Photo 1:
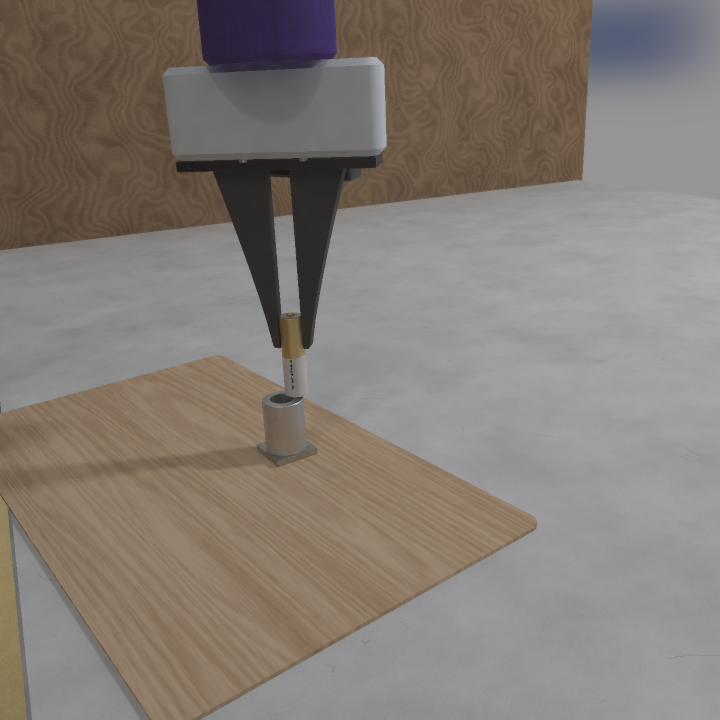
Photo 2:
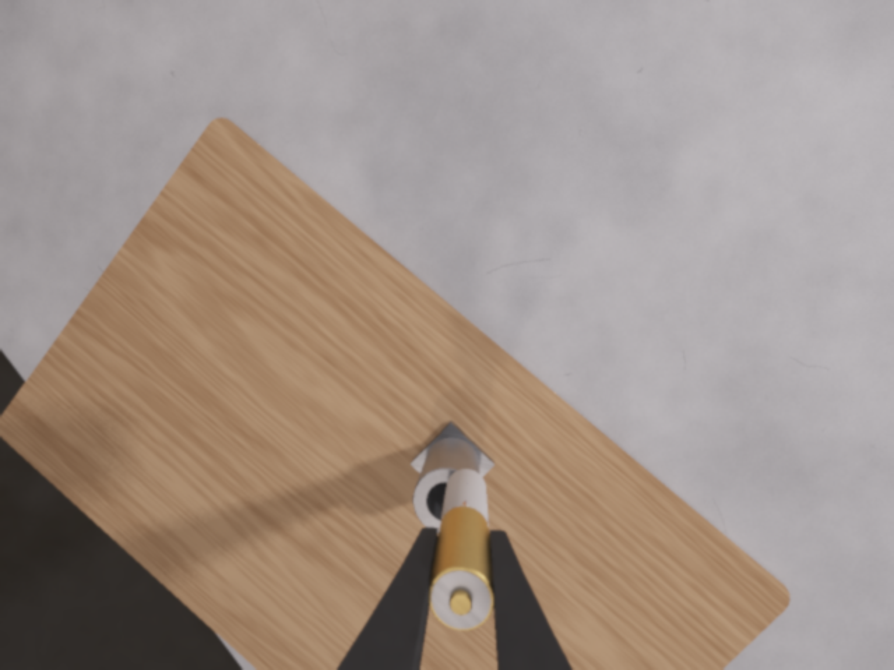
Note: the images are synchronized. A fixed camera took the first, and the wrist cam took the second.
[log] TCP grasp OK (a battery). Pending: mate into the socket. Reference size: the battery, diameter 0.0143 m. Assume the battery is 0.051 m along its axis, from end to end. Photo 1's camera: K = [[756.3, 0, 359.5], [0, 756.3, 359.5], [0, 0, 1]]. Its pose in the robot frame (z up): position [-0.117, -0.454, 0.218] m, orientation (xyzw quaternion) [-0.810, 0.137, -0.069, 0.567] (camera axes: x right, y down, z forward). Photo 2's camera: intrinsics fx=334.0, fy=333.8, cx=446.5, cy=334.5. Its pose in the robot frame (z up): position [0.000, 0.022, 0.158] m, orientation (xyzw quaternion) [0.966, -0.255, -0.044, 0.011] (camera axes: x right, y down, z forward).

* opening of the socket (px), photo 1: [282, 398]
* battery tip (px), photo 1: [296, 393]
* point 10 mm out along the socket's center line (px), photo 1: [281, 383]
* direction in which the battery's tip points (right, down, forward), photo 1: [0.04, 0.94, 0.34]
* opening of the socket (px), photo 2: [446, 502]
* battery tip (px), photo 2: [466, 487]
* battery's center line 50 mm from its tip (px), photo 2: [460, 600]
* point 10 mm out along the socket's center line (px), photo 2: [444, 517]
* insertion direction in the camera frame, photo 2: [0.08, -0.04, 1.00]
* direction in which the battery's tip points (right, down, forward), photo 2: [0.08, -0.03, 1.00]
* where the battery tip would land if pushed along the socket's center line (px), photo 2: [466, 486]
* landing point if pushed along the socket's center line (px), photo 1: [296, 394]
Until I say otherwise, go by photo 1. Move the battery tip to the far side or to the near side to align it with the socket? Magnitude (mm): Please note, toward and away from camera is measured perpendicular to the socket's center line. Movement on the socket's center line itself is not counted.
near side, 3.6 mm
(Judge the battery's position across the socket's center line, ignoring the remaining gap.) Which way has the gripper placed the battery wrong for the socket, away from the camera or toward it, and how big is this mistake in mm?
Away from the camera, 3.6 mm.
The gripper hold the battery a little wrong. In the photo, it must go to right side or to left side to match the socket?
Left side
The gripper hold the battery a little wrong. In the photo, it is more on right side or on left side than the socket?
Right side
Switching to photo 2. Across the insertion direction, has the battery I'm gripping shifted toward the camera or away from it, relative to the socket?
It has shifted toward the camera.
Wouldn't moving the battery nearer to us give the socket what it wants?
No
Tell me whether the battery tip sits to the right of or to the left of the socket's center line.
right
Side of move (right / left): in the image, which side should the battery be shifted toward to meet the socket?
Left
